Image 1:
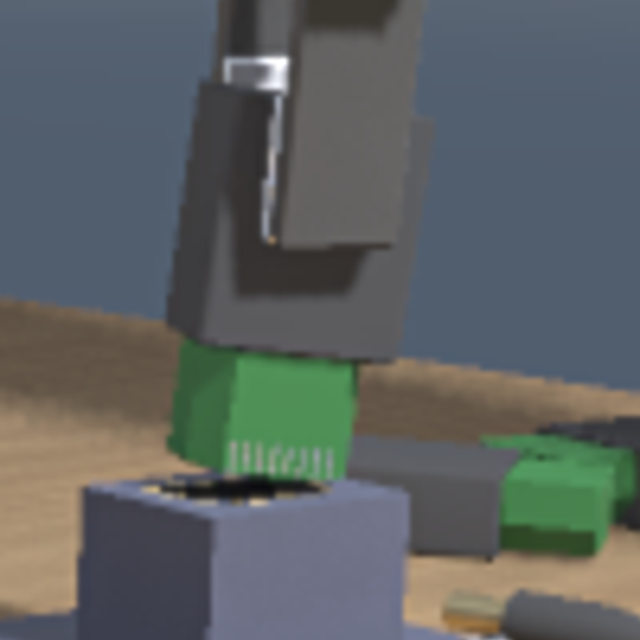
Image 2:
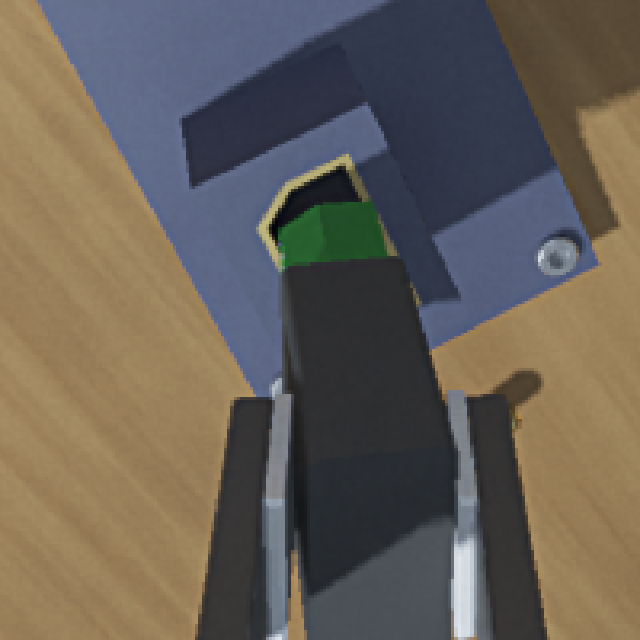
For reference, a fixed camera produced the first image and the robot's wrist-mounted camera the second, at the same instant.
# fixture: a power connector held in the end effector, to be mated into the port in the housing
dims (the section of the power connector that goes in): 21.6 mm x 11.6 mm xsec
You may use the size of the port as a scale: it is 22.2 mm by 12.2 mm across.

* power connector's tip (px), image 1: (261, 467)
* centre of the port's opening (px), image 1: (247, 489)
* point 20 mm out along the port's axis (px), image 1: (254, 329)
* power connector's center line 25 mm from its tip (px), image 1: (292, 268)
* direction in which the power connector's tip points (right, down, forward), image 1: [-0.16, 0.95, 0.28]
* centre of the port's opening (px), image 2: (335, 255)
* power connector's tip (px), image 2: (326, 276)
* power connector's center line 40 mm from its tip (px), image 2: (374, 521)
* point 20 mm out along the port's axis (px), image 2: (363, 342)
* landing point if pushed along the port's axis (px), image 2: (323, 264)
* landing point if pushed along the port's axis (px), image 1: (260, 491)
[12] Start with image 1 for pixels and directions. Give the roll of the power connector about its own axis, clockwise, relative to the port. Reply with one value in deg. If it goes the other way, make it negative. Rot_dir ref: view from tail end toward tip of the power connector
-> 23
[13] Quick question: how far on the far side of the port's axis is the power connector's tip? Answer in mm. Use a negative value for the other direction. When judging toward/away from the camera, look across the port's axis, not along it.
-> -1
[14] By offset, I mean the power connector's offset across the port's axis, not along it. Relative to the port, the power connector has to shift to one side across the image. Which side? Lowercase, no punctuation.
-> left
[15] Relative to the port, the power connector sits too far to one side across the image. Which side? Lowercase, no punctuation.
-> right
